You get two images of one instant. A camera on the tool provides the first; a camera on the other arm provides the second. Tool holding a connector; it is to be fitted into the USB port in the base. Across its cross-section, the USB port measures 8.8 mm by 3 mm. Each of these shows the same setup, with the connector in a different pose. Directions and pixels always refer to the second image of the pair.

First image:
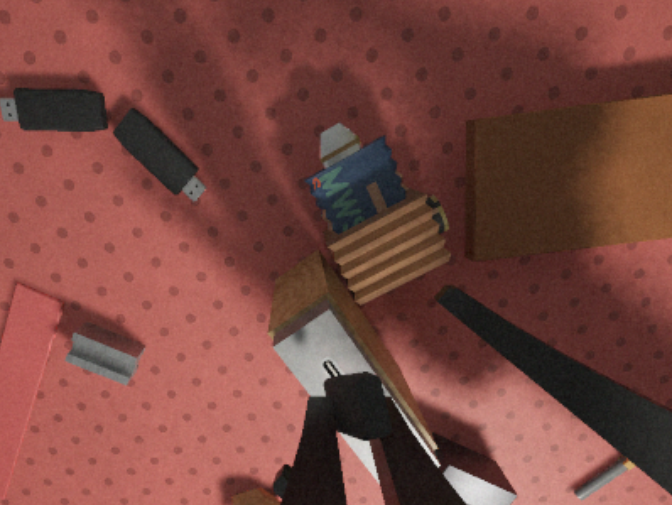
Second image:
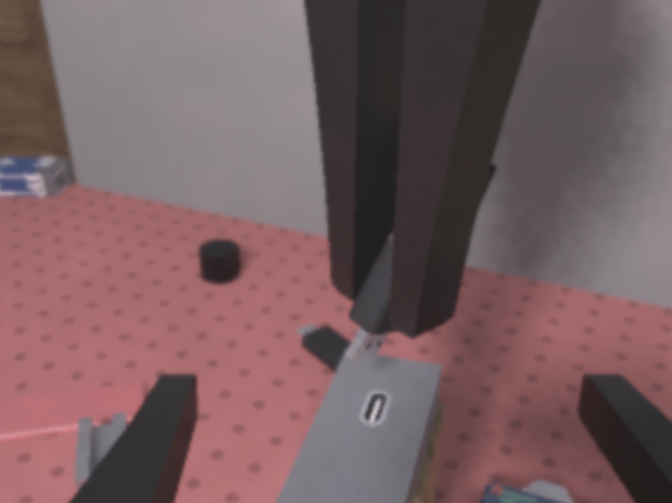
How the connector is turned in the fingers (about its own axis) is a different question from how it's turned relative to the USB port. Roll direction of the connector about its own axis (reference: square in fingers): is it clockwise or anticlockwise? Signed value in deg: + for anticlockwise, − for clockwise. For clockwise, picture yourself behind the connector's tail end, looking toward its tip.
12
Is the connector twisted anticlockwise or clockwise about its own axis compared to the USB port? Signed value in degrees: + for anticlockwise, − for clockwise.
-25
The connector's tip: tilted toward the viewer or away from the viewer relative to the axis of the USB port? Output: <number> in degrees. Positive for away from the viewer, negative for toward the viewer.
-13
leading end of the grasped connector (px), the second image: (360, 356)
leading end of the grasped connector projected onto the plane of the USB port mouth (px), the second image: (358, 413)
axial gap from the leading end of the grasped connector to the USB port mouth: 13 mm

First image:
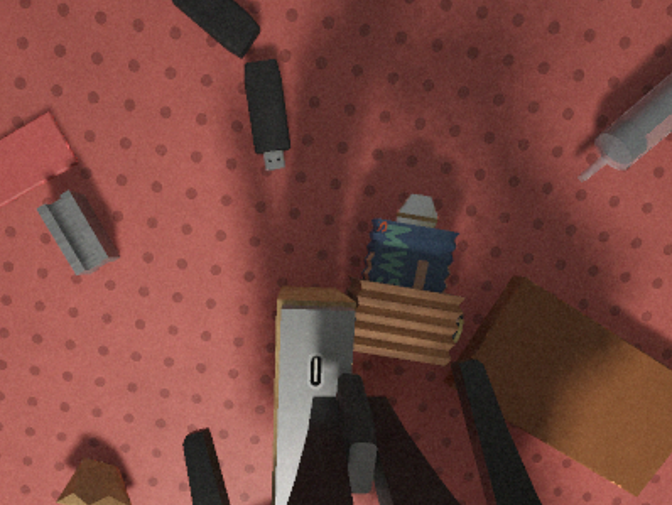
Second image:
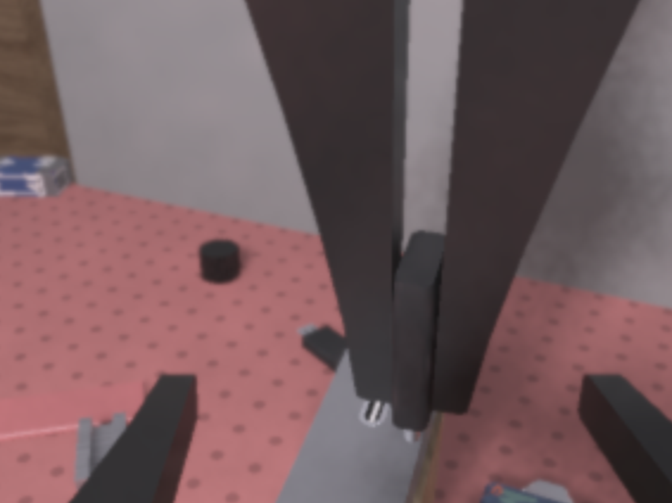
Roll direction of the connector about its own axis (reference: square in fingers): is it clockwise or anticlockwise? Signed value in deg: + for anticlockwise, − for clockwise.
-3
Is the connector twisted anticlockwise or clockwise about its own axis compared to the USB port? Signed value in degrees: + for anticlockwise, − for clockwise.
-1
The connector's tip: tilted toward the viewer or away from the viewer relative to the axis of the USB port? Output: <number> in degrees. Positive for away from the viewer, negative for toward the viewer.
11
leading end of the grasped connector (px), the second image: (415, 425)
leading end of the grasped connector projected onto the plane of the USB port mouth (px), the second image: (415, 428)
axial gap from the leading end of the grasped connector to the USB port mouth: 1 mm

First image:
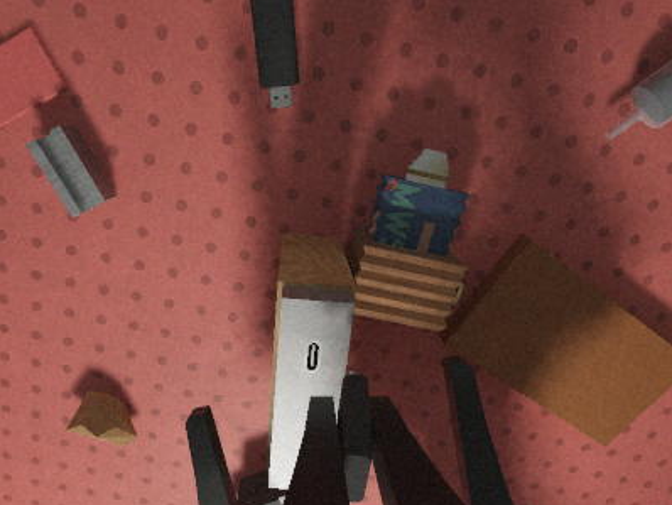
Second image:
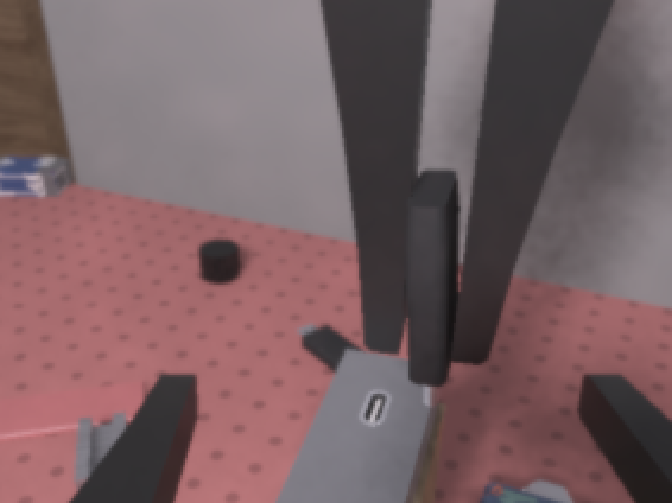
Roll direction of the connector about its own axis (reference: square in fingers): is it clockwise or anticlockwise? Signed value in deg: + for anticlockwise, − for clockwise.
-5
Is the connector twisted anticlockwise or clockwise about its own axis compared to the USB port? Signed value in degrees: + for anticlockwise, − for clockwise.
-1
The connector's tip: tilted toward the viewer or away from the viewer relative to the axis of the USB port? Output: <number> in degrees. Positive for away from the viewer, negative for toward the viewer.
3
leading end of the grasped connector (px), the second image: (433, 391)
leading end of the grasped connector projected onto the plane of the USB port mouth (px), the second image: (429, 429)
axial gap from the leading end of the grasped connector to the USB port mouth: 9 mm
